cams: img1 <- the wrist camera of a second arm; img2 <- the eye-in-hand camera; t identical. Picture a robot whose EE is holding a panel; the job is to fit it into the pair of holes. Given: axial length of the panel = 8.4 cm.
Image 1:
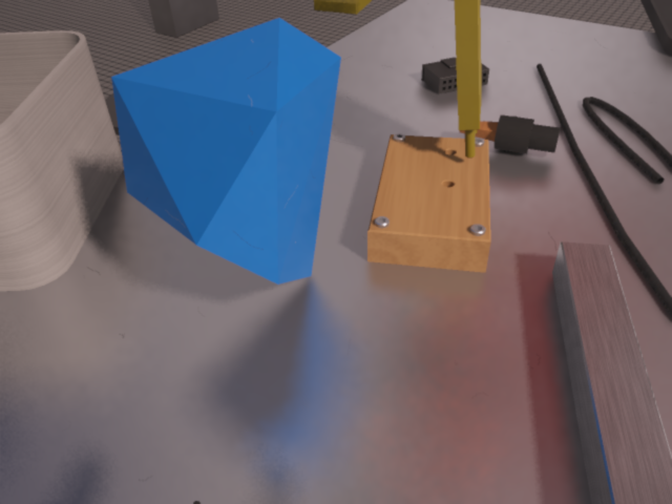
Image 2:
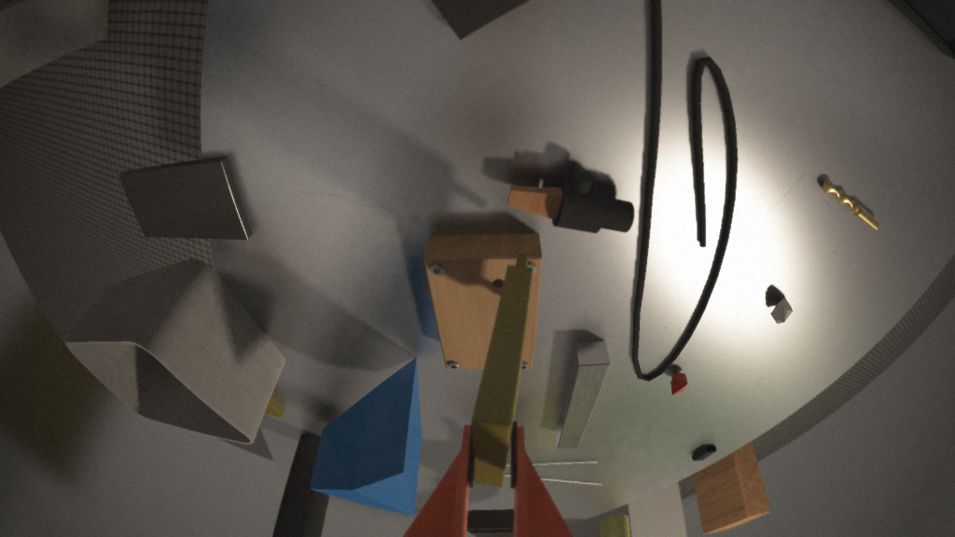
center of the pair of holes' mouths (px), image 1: [449, 167]
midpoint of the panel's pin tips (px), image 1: [471, 144]
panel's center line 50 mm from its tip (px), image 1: [469, 42]
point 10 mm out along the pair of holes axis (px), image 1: [451, 149]
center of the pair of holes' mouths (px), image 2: [499, 306]
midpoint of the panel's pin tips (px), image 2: [520, 284]
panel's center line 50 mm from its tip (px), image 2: [506, 371]
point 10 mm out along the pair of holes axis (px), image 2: [498, 321]
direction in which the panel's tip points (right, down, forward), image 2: [0.19, -0.55, 0.81]
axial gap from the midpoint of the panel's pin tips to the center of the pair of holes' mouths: 3.3 mm
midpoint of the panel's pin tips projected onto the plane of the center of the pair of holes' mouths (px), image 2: [520, 279]
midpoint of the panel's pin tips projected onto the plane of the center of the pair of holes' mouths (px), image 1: [470, 150]
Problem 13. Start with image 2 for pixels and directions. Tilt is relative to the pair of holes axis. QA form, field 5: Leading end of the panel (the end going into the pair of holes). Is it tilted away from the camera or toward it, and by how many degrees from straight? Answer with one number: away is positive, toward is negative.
7°
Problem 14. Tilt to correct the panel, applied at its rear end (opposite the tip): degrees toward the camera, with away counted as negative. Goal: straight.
-7°
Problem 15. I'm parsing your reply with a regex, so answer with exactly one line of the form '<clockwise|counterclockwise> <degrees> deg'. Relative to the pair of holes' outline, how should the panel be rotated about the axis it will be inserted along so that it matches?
counterclockwise 2 deg
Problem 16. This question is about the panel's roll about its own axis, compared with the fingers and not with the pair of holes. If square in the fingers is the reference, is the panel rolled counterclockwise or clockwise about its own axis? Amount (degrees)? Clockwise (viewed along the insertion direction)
0°
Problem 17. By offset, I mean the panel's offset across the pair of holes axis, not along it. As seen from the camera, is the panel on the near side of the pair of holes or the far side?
near
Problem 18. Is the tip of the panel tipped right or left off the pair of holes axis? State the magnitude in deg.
right, 7°
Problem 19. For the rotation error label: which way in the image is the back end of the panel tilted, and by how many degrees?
Left, 7°
